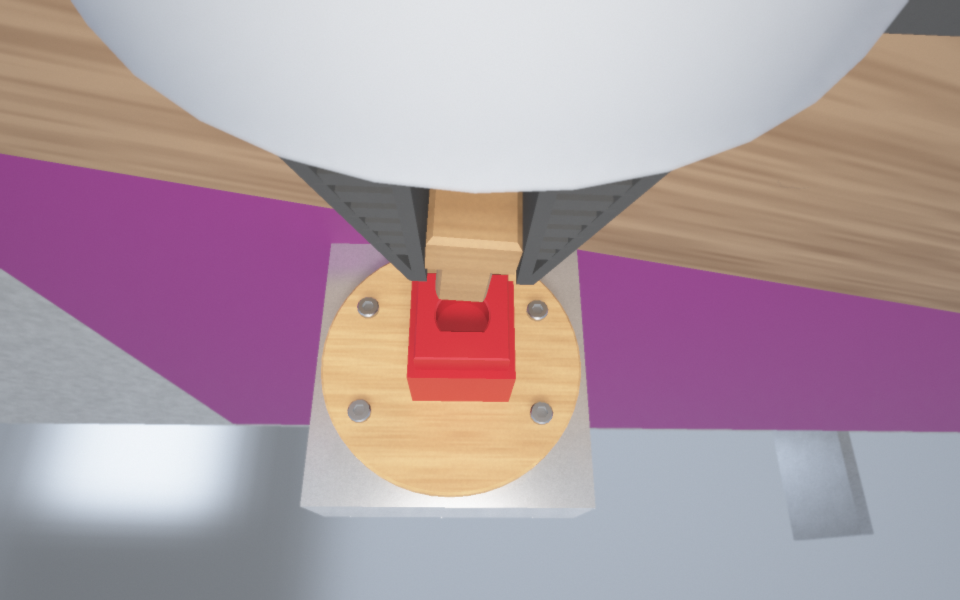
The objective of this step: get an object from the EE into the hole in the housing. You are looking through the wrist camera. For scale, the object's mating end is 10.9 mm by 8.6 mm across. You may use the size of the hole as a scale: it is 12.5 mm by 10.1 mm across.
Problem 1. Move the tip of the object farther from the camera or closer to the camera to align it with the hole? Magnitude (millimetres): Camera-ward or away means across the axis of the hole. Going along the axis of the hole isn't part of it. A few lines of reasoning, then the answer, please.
Leading end at (461, 287), hole at (462, 314)
Gap along the axis ≈ 15.7 mm
Pushed straight in, it lands at (460, 316)
Its miss has a component of 2.2 px closer to the camera
Scale that way ≈ 3.97 px/mm
Offset = 2.2 / 3.97 = 0.6 mm
Final answer: 0.6 mm farther

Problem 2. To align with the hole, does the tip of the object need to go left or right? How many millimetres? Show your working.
Leading end at (461, 287), hole at (462, 314)
Gap along the axis ≈ 15.7 mm
Pushed straight in, it lands at (460, 316)
Its miss has a component of 1.8 px left
Scale that way ≈ 4.3 px/mm
Offset = 1.8 / 4.3 = 0.4 mm
Final answer: 0.4 mm right
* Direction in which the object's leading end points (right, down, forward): [-0.10, 0.41, 0.91]
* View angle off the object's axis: 26 deg
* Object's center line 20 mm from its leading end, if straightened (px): (462, 239)
